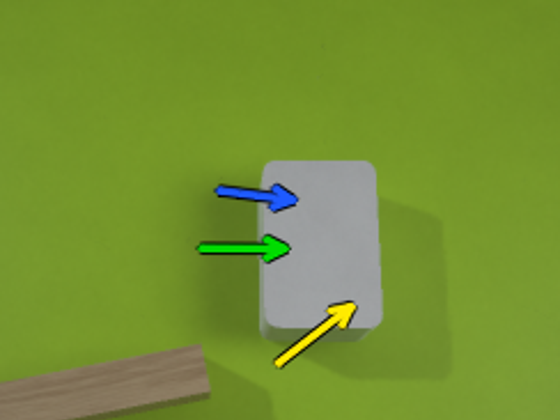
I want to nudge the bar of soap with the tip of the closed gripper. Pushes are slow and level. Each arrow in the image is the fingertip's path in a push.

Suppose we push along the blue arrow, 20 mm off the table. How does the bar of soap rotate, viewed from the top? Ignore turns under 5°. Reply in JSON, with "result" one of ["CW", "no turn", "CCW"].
{"result": "CW"}

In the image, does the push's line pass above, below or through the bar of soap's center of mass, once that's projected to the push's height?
Above it

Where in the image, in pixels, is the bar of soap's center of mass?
[316, 252]

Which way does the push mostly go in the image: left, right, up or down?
right
